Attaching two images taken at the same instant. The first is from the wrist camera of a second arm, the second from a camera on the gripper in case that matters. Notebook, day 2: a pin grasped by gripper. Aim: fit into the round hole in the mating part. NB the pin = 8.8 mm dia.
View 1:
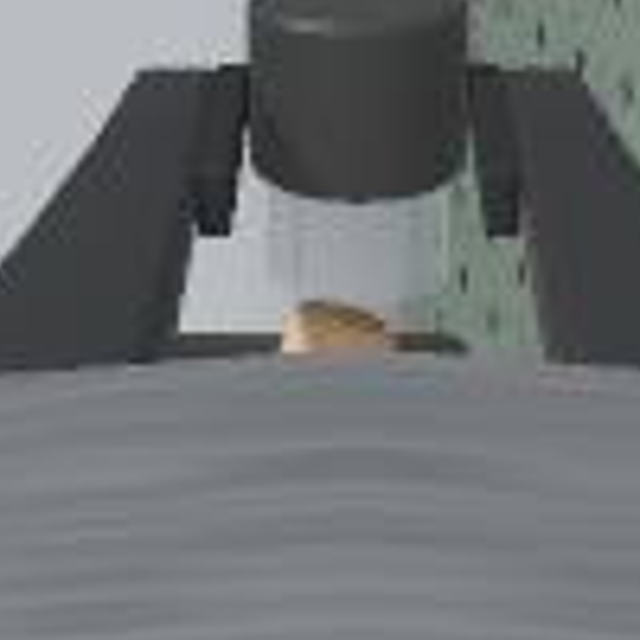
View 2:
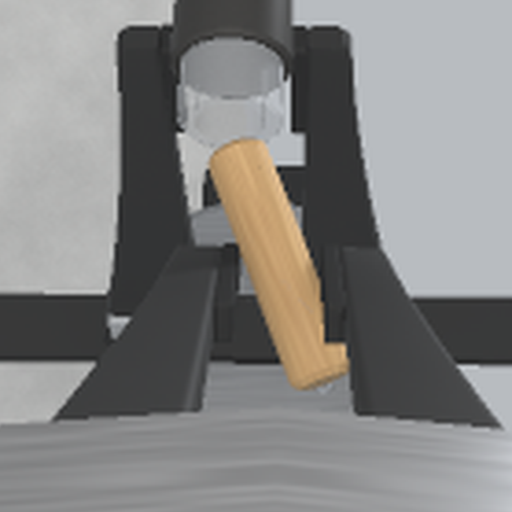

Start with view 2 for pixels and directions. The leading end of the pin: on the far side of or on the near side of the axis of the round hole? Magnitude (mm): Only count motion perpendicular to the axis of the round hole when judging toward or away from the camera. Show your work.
Leading end at (234, 149), round hole at (230, 123)
Gap along the axis ≈ 3.2 mm
Pushed straight in, it lands at (235, 130)
Its miss has a component of 5.9 px to the far side
Scale that way ≈ 3.69 px/mm
Offset = 5.9 / 3.69 = 1.6 mm
Answer: far side, 1.6 mm

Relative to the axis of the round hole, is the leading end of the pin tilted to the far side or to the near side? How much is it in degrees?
near side, 9 degrees

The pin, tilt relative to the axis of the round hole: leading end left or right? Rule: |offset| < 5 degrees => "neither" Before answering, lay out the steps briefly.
Leading end at (234, 149)
30 mm back along its center line: (309, 345)
If it were straight, that would be at (228, 348)
The difference has a component of 82.4 px right
At about 7.55 px/mm, that's 82.4 / 7.55 = 10.9 mm
Its rear end leans asin(10.9 / 30) = 21° that way, so its leading end points left
Answer: left
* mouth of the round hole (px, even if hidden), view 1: (358, 271)
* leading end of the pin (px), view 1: (350, 314)
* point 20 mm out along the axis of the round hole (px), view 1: (358, 483)
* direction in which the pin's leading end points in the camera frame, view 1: [0.36, -0.93, -0.13]
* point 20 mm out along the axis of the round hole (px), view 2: (225, 251)
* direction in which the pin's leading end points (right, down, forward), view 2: [-0.35, -0.90, 0.27]
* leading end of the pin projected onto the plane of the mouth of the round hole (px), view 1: (349, 279)

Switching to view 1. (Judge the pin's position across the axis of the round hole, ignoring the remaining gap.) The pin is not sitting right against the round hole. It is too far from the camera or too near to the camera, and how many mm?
Too near to the camera, by 1.7 mm.

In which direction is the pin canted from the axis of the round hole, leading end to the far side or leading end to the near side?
far side

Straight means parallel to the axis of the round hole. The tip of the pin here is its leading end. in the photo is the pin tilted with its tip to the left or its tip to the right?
right
